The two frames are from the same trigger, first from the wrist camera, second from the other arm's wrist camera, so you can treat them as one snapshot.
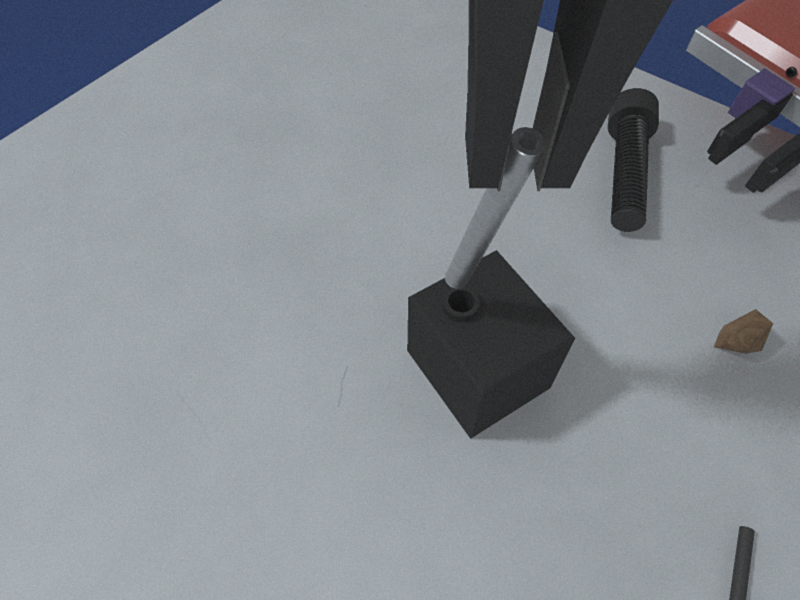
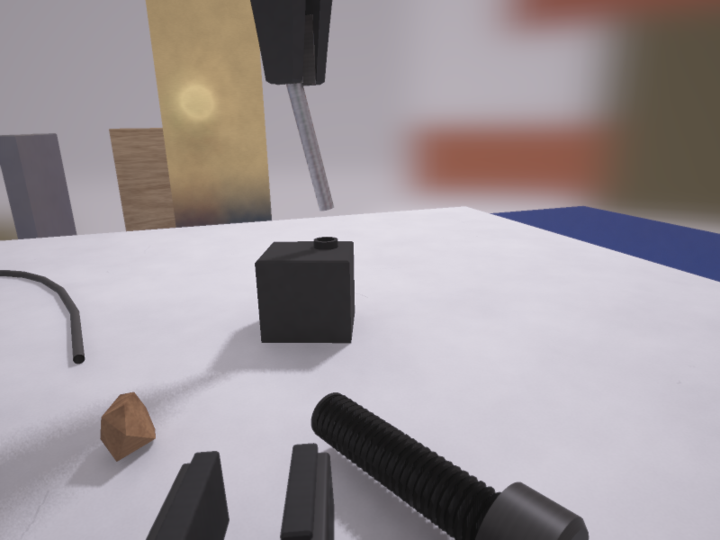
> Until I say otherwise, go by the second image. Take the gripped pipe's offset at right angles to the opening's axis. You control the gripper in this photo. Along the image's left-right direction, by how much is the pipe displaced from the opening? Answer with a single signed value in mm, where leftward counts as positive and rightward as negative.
-1.2 mm
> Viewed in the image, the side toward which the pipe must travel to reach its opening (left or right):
Left
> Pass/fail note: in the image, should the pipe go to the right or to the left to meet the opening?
To the left
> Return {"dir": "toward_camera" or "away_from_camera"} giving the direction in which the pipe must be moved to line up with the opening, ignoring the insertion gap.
{"dir": "toward_camera"}
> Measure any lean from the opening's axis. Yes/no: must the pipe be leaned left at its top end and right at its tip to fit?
no
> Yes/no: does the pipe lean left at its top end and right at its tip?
yes
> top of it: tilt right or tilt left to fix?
right
